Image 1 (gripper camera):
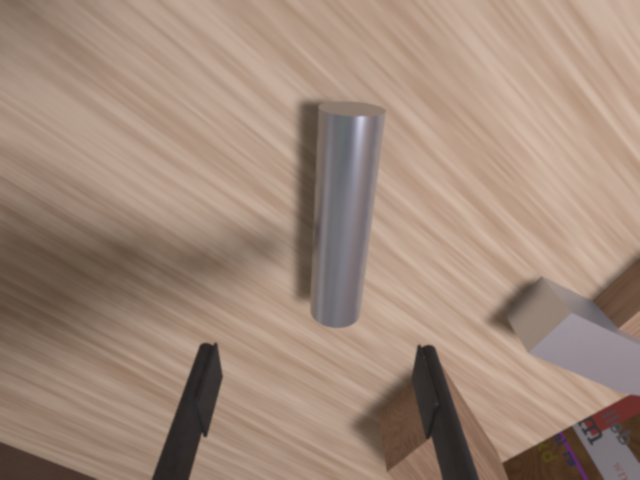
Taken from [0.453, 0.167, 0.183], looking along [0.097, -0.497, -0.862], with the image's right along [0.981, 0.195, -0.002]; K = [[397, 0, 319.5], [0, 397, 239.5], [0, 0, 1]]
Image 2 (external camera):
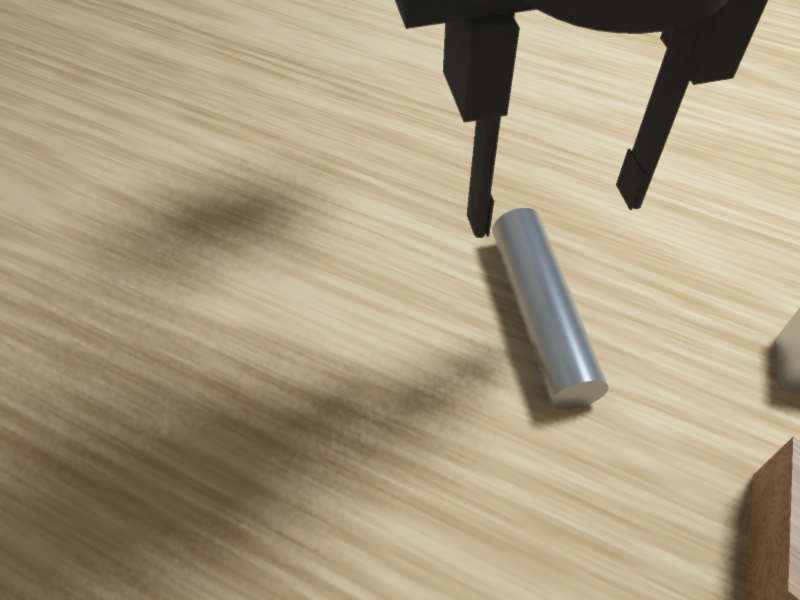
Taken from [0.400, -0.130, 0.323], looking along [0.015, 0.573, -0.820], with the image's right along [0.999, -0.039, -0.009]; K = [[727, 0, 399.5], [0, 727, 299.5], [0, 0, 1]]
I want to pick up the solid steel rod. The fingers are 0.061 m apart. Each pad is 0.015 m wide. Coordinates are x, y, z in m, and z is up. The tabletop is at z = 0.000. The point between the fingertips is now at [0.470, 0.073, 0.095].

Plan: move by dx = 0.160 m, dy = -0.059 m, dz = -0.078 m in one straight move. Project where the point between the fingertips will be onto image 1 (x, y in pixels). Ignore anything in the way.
[562, 367]

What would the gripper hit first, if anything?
The hammer
